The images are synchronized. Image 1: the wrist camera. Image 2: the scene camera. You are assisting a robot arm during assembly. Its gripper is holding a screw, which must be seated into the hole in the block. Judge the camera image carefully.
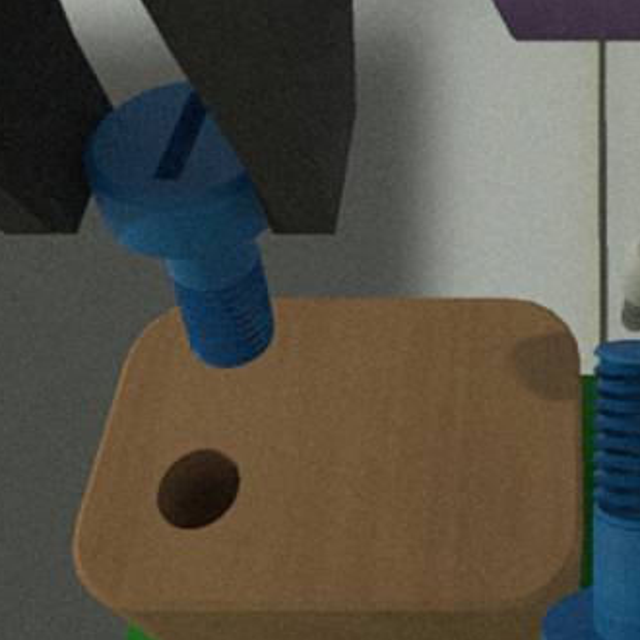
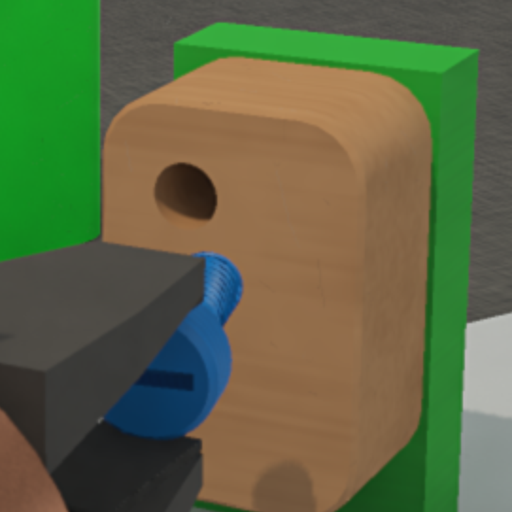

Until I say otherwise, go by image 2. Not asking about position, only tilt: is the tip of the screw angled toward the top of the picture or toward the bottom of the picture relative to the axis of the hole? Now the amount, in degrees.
Up, 4°

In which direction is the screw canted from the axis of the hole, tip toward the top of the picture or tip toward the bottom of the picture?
Up

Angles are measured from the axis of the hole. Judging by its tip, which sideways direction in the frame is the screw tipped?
Left

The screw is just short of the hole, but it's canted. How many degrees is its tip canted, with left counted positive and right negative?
+10°

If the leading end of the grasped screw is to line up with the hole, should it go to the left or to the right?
Left

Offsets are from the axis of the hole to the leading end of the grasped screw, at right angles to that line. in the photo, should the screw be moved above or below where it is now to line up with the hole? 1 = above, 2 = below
1

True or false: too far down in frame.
True
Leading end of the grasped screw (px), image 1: (233, 336)
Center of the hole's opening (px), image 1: (198, 488)
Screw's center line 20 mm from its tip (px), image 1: (211, 242)
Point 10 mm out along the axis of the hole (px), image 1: (178, 463)
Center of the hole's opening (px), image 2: (185, 196)
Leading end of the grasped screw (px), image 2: (210, 282)
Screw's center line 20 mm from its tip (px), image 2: (178, 329)
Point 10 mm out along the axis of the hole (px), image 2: (161, 211)
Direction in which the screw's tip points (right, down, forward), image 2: [0.35, -0.34, 0.87]
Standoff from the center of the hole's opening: 21 mm
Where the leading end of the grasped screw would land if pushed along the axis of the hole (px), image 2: (260, 248)
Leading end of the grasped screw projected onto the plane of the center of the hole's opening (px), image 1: (267, 397)
